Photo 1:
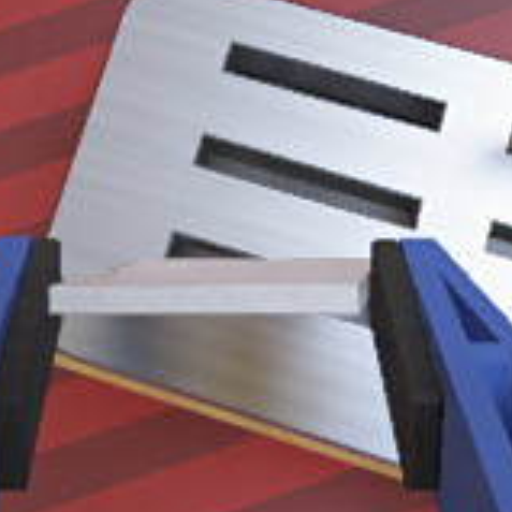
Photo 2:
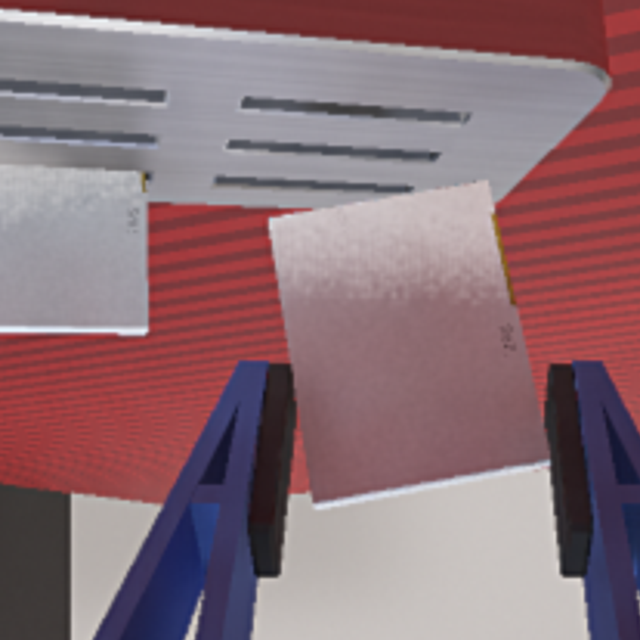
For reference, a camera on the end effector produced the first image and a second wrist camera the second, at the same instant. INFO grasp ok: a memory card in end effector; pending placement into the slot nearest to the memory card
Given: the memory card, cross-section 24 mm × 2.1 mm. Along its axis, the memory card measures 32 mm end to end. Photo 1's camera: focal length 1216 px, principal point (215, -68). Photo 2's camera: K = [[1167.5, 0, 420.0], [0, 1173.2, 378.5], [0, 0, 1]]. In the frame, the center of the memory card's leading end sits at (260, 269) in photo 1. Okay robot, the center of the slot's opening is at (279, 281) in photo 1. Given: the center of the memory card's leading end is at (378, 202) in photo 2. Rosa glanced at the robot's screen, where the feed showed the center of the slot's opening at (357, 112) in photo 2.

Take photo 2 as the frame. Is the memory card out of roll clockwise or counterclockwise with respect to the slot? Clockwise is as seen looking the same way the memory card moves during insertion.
Counterclockwise

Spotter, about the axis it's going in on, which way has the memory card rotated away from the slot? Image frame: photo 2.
Counterclockwise

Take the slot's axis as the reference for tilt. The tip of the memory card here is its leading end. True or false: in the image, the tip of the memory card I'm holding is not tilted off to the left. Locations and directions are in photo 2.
False

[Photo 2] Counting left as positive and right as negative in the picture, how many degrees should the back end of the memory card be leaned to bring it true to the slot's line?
6.7°

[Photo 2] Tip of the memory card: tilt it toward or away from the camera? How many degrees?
Toward, 8.3°

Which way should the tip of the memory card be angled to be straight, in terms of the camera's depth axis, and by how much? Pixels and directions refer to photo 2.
Toward the camera, 8.3°

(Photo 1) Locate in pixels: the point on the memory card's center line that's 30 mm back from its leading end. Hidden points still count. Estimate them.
(204, 297)

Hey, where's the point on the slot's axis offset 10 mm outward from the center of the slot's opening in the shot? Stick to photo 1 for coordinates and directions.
(278, 274)

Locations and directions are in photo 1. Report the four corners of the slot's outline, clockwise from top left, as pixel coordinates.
(174, 232), (396, 301), (388, 332), (165, 261)

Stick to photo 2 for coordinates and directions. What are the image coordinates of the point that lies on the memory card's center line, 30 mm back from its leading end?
(429, 466)

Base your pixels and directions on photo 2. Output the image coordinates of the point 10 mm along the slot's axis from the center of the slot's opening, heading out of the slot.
(361, 199)

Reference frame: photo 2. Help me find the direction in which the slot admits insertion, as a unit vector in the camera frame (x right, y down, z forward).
[-0.06, -0.98, 0.20]

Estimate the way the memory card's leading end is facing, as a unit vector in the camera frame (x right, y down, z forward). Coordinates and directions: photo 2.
[-0.18, -0.93, 0.33]

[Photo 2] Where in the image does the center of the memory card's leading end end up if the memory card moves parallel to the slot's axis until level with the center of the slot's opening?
(373, 113)

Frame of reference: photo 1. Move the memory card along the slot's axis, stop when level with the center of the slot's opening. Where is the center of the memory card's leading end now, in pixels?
(263, 276)
